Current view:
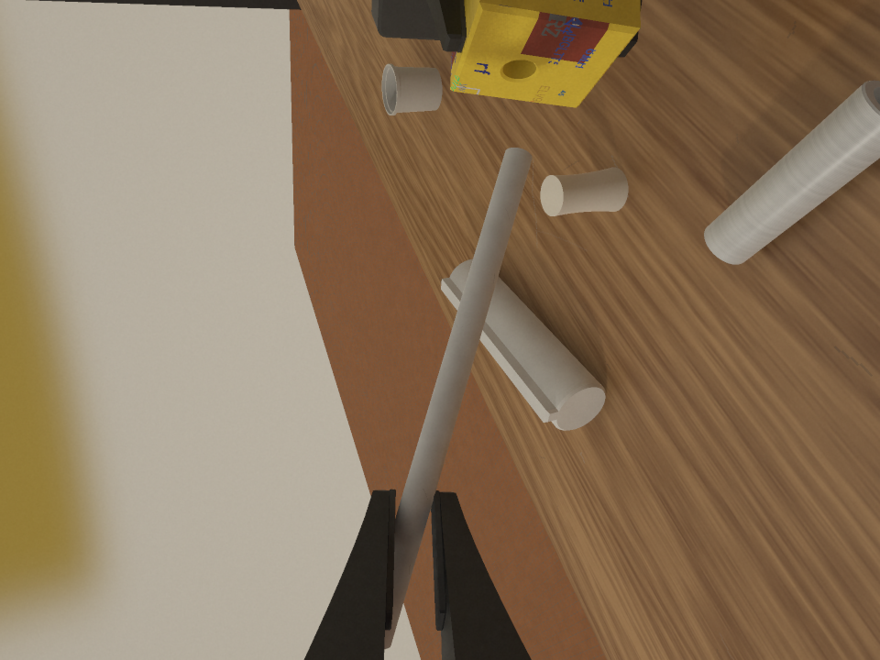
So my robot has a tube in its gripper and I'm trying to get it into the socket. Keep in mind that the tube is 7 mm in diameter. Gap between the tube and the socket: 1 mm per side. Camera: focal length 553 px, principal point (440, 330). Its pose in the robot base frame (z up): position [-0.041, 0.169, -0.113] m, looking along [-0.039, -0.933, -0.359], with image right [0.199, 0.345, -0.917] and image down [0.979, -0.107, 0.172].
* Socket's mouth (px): (519, 71)
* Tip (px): (518, 155)
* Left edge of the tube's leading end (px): (505, 152)
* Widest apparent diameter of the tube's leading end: 28 px
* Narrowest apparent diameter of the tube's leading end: 14 px
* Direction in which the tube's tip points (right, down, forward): [0.29, -0.94, 0.17]
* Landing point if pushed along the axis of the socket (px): (521, 55)

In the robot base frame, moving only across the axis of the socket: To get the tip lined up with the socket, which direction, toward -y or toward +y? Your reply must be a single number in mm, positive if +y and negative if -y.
-6.3

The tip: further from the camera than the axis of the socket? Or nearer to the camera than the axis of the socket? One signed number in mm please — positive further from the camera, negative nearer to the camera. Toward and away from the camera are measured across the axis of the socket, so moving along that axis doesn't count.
-6.9

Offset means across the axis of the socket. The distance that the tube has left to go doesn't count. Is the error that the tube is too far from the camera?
No

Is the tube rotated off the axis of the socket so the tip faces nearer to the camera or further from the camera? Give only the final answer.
Further

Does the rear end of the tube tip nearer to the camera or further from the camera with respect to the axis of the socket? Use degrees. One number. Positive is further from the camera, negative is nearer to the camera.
-4

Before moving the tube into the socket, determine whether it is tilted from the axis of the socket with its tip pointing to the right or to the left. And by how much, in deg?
14 deg right

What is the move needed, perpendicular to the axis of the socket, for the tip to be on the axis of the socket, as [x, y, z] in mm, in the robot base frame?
[0.7, -6.3, -2.7]

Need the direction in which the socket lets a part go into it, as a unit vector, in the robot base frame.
[-0.97, 0.00, -0.26]

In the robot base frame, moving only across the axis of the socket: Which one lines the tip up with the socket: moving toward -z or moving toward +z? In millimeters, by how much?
2.7 mm -z
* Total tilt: 14 deg
